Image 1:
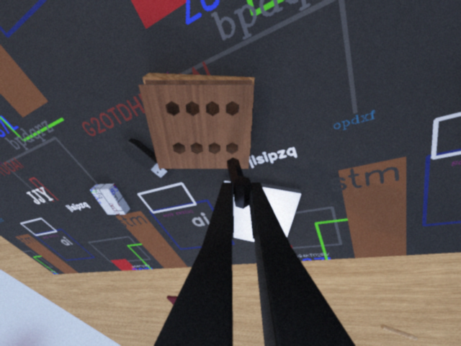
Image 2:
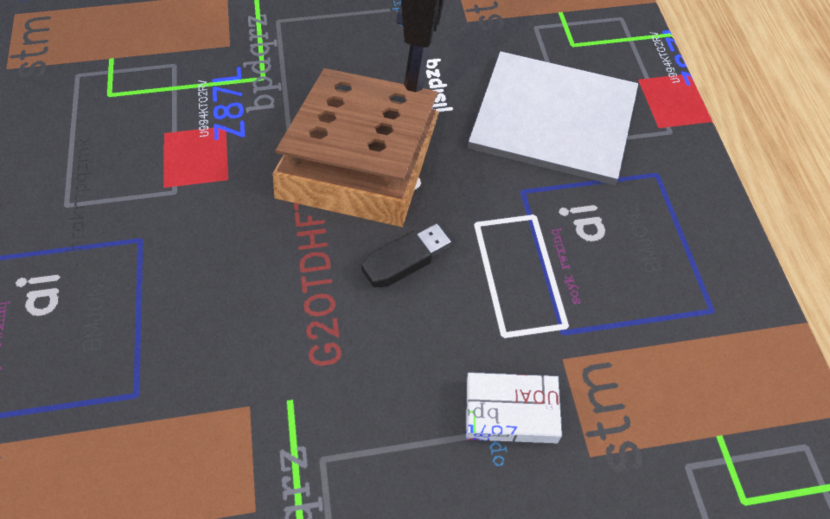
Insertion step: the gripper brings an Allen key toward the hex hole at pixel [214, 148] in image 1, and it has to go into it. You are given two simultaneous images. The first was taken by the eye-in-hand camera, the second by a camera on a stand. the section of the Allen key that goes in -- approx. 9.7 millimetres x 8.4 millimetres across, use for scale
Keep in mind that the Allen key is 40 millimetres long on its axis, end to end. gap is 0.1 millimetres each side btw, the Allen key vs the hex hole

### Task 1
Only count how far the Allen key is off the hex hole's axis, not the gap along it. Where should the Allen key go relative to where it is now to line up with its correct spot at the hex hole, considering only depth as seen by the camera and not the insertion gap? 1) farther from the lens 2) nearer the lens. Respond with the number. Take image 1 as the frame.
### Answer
2
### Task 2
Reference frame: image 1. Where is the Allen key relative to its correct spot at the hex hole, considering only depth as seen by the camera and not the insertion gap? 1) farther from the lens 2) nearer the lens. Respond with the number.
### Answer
1
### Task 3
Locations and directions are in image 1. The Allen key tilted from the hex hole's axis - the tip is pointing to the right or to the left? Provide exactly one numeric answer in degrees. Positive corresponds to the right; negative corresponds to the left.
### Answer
-9
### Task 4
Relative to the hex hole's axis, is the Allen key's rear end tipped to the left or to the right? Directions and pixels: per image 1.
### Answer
right
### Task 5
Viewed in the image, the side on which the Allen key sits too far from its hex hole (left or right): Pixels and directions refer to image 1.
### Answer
Right
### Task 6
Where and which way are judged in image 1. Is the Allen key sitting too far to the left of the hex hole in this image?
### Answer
No
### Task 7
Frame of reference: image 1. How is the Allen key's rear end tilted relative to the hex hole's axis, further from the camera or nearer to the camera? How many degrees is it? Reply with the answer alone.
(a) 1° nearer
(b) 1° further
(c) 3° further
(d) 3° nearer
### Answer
c
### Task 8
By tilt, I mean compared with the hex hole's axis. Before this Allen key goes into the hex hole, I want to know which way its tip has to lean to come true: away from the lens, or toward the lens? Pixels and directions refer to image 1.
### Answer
Away from the lens
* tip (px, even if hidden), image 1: x=232, y=162
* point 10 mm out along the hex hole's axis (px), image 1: x=213, y=155
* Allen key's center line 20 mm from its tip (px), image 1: x=237, y=180
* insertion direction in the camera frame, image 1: [0.00, -0.58, 0.81]
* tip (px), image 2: x=413, y=88
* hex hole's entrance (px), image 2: x=391, y=113
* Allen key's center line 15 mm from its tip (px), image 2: x=417, y=60
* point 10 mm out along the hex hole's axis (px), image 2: x=392, y=96
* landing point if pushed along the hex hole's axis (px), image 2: x=412, y=101
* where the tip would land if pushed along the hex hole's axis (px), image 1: x=232, y=156
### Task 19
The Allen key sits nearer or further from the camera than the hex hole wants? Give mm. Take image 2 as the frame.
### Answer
Further, 11.4 mm.
